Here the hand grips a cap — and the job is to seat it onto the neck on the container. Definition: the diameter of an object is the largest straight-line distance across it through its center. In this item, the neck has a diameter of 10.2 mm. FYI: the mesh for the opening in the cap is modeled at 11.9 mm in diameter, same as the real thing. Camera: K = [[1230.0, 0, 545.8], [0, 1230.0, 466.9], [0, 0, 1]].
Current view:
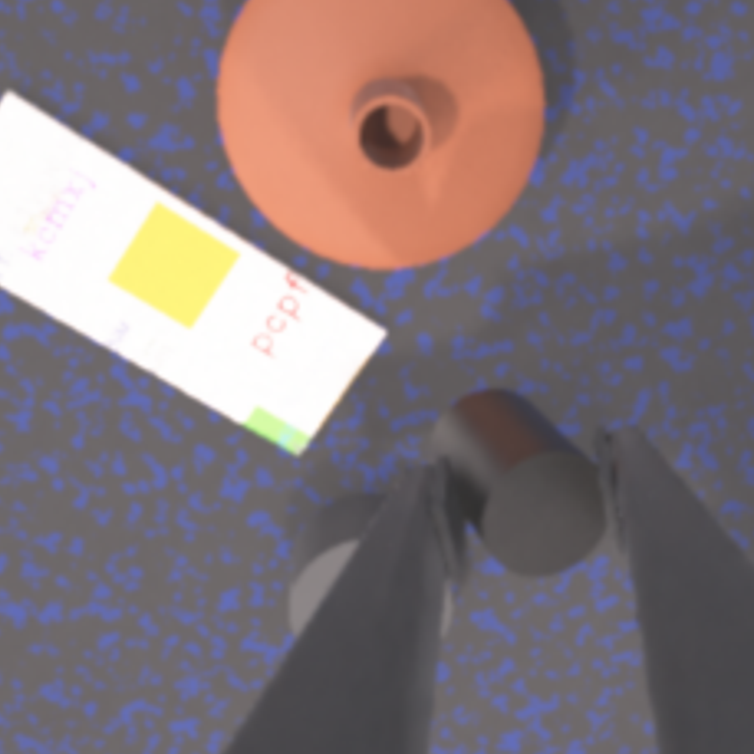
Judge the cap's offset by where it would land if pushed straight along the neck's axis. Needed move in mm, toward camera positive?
41.7 mm
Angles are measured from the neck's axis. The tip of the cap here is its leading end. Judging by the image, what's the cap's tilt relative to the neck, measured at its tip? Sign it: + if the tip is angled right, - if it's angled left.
-11°
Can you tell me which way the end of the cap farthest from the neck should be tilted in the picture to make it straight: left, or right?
Left
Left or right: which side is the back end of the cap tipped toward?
Right
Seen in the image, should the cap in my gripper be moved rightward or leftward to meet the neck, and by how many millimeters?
Leftward, 1.2 mm
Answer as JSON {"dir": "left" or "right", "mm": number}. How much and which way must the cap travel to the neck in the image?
{"dir": "left", "mm": 1.2}
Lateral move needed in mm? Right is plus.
-1.2 mm
